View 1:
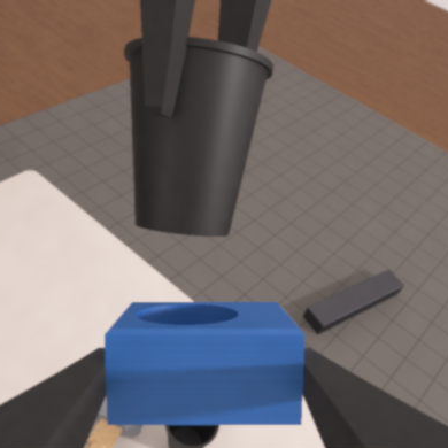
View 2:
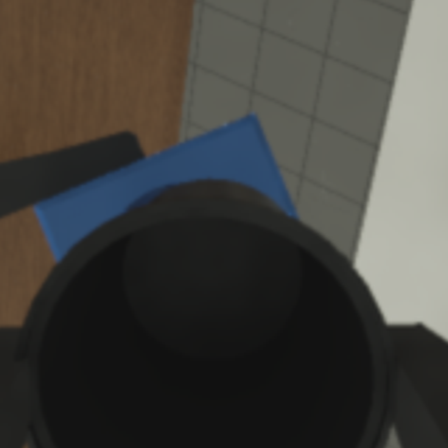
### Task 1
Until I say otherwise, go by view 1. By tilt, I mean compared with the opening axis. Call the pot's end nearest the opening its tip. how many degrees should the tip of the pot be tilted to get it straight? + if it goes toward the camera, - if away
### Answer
+4.4°

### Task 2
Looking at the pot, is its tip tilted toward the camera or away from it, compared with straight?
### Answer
away

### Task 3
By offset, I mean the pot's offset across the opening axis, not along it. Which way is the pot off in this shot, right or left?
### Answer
It's off to the left.

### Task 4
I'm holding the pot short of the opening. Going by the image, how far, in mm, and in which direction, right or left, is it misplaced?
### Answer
1.5 mm, left

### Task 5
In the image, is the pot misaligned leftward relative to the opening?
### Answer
Yes

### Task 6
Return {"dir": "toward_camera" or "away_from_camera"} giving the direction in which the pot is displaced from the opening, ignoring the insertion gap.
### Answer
{"dir": "away_from_camera"}

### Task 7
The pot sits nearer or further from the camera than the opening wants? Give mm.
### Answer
Further, 5.3 mm.

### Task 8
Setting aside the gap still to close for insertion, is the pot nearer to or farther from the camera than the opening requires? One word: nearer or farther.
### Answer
farther

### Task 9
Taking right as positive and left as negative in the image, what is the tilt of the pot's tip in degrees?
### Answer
-6.2°
